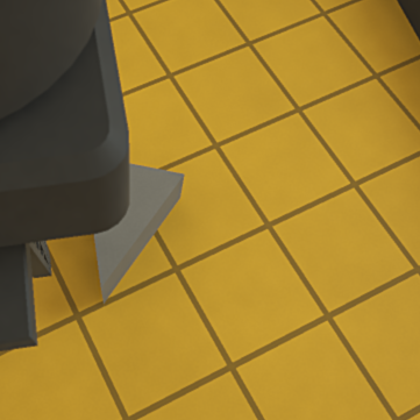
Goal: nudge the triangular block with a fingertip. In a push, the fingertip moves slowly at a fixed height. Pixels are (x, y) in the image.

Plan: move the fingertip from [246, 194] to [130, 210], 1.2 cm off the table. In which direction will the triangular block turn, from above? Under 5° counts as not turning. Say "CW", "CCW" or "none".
CCW
